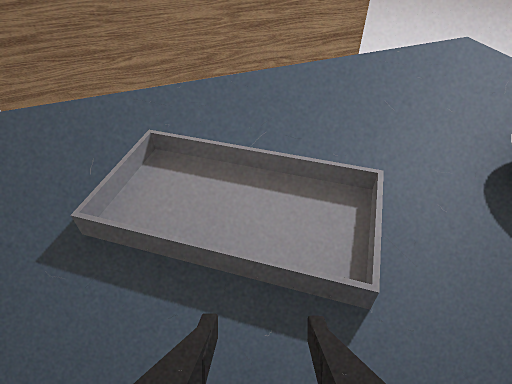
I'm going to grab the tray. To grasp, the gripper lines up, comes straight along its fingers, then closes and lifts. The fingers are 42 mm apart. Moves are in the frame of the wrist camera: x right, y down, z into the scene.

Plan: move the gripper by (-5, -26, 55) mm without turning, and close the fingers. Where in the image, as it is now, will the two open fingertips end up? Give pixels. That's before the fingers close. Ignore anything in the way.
(219, 251) and (285, 252)

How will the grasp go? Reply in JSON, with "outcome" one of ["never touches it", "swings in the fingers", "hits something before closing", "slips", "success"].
{"outcome": "hits something before closing"}

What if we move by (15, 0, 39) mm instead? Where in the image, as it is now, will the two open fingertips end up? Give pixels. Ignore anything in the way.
(250, 299) and (322, 301)

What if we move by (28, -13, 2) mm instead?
(276, 298) and (364, 300)

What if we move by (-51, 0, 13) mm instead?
(120, 316) and (202, 318)

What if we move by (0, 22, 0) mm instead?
(218, 373) and (307, 375)

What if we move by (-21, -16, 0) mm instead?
(172, 291) and (261, 293)

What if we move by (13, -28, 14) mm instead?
(245, 260) and (327, 261)

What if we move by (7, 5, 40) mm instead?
(237, 307) and (308, 309)
